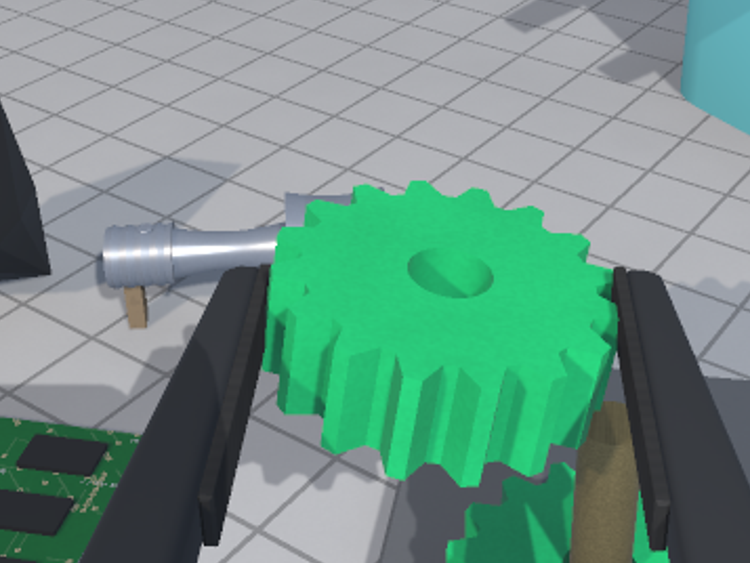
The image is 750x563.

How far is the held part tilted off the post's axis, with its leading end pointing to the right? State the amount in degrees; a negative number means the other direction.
-9

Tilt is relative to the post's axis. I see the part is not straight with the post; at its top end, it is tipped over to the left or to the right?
It is tipped to the right.

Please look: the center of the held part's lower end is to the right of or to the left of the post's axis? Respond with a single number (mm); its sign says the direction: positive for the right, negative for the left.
-23.3

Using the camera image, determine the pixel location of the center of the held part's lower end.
(433, 364)

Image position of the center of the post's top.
(612, 422)

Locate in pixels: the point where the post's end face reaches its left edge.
(578, 420)

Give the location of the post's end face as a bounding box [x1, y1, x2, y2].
[578, 401, 645, 445]

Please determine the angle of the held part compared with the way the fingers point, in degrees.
90°

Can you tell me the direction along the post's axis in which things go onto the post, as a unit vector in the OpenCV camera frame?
[-0.01, 0.88, 0.48]

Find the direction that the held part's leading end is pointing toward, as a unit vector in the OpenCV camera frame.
[-0.16, 0.87, 0.47]

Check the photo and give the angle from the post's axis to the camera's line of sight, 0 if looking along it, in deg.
50°

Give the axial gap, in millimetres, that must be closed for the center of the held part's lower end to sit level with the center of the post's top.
9.0 mm

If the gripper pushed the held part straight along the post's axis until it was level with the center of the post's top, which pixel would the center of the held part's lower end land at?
(433, 418)
